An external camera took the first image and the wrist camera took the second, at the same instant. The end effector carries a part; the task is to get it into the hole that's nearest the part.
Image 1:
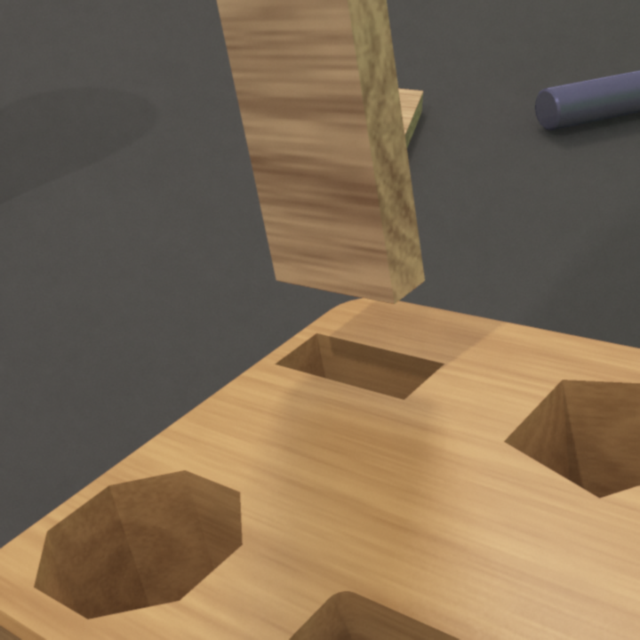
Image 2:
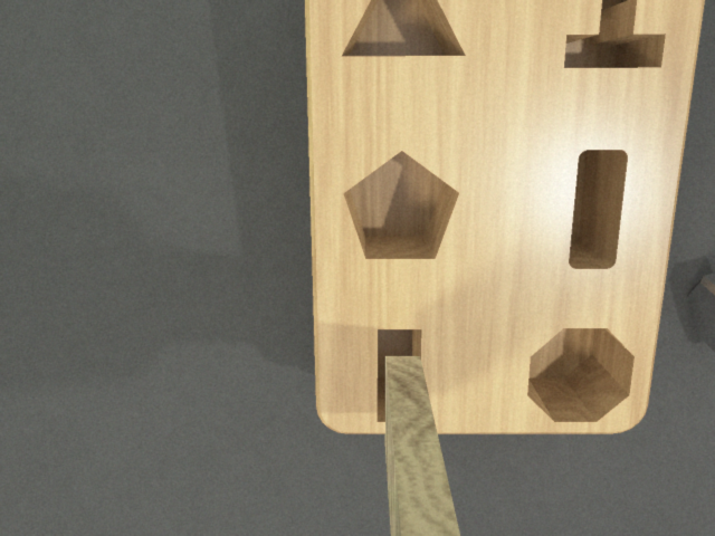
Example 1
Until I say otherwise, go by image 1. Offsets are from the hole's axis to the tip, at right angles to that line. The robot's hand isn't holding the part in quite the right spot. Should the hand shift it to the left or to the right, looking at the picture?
It should shift it to the left.

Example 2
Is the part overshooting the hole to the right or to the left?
right

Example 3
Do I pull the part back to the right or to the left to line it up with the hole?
left

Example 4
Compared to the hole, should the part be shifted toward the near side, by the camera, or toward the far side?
Toward the far side, 1 mm.

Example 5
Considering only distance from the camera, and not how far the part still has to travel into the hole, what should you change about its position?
Move it farther from the camera
